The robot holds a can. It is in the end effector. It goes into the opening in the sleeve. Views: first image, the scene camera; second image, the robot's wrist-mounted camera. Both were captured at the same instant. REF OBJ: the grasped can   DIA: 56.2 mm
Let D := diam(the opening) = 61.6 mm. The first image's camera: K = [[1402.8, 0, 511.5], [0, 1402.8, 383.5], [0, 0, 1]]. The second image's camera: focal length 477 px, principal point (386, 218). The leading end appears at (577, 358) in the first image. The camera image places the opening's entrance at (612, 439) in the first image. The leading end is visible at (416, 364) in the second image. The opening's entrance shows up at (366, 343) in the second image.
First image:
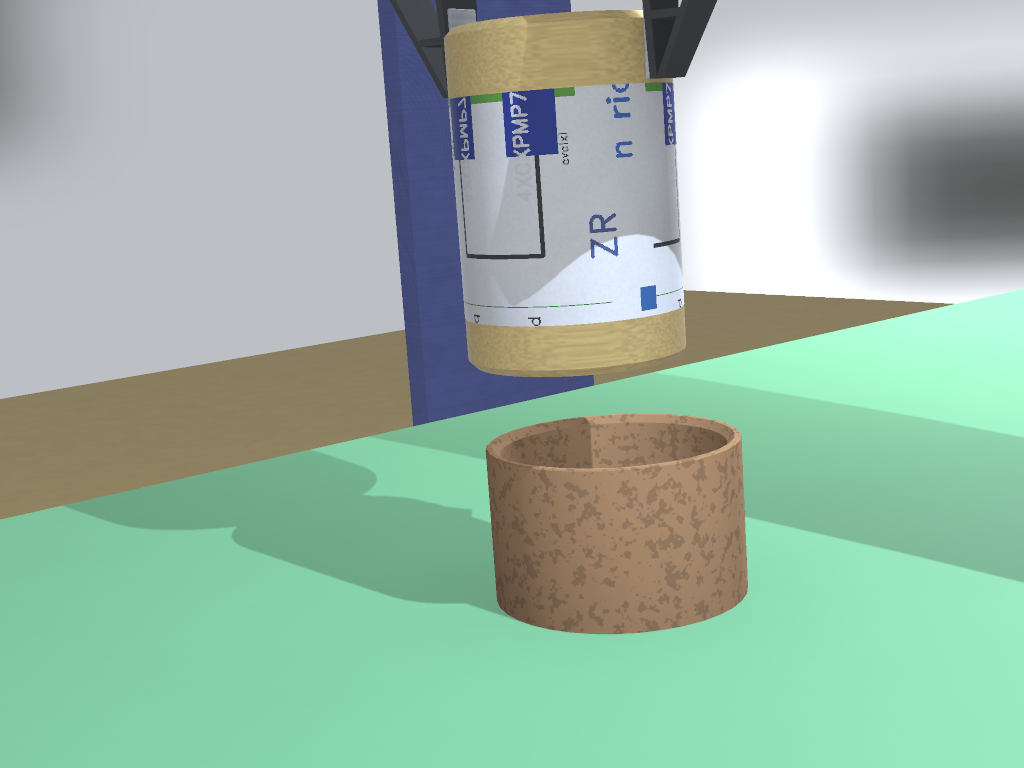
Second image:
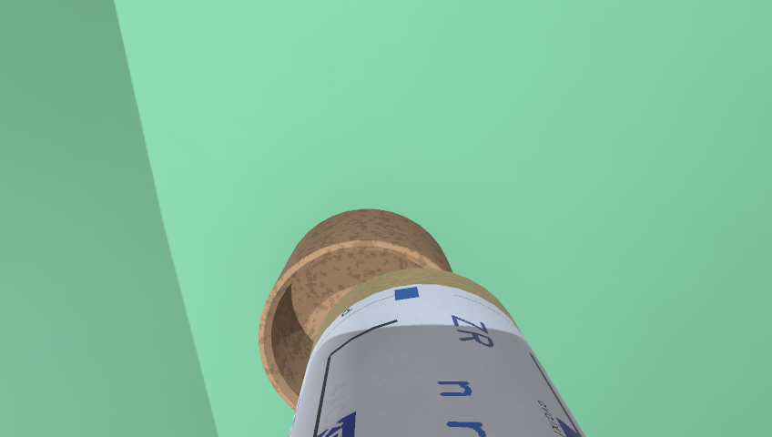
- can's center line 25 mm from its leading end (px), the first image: (571, 262)
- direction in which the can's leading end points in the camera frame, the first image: [0.07, 0.98, 0.17]
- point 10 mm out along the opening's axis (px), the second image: (365, 360)
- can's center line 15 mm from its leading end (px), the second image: (421, 398)
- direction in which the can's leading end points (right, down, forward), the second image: [-0.02, -0.24, 0.97]
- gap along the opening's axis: 24.8 mm
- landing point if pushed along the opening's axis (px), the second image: (410, 322)
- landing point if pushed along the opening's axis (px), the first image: (583, 452)
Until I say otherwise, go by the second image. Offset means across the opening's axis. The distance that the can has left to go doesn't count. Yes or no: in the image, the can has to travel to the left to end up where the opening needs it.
Yes
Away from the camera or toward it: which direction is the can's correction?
Away from the camera.
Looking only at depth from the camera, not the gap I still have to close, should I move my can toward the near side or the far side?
Toward the far side.
